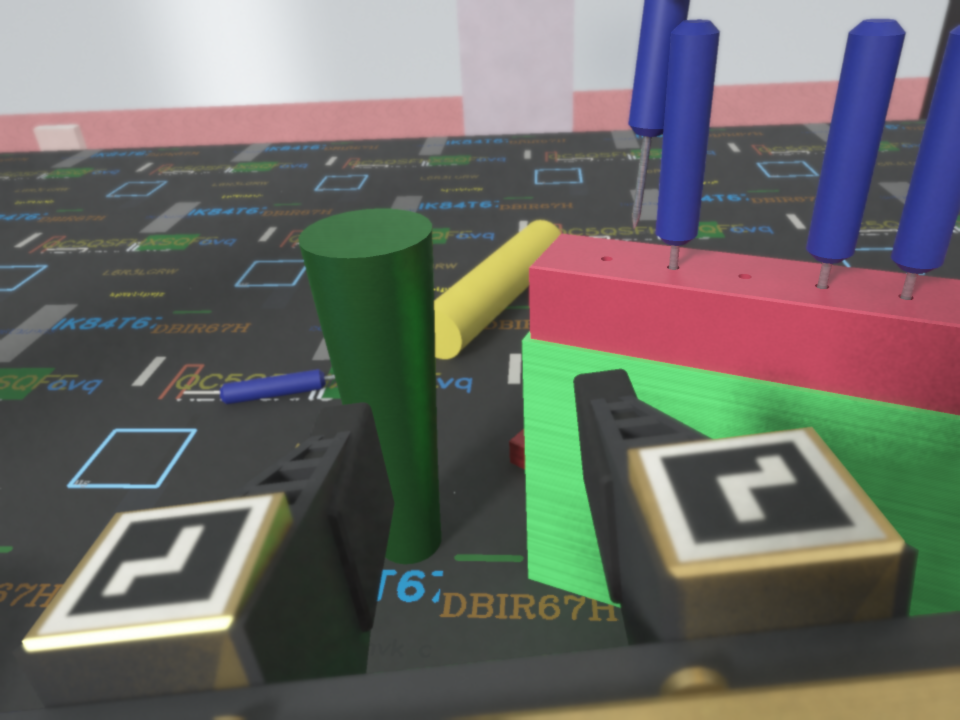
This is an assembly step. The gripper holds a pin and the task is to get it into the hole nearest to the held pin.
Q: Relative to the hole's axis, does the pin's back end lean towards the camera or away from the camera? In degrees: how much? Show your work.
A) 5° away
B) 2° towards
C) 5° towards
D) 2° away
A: If it were straight, the pin would be seen about 69° from end-on
It's seen about 74° from end-on
Its back end leans 74 - 69 = 5° away from the camera, so its tip points towards the camera
Final answer: A
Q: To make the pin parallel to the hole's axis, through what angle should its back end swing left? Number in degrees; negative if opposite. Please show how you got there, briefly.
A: Tip at (634, 228)
30 mm back along its center line: (653, 97)
If it were straight, that would be at (642, 99)
The difference has a component of 11.0 px right
At about 4.61 px/mm, that's 11.0 / 4.61 = 2.4 mm
Its back end leans asin(2.4 / 30) = 5° that way, so its tip points left
Final answer: 5
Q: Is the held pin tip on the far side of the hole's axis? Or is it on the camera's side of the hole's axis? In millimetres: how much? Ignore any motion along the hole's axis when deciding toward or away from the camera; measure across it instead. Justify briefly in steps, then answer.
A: Tip at (634, 228), hole at (606, 258)
Gap along the axis ≈ 7.6 mm
Pushed straight in, it lands at (632, 257)
Its miss has a component of 2.0 px away from the camera
Scale that way ≈ 1.62 px/mm
Offset = 2.0 / 1.62 = 1.2 mm
Final answer: far side, 1.2 mm
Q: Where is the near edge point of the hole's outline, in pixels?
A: (606, 261)
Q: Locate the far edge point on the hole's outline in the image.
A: (606, 256)
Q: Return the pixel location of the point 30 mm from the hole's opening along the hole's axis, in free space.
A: (611, 136)
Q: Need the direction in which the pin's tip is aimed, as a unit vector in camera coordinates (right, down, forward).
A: [-0.04, 0.89, 0.45]
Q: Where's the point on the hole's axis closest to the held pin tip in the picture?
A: (607, 230)
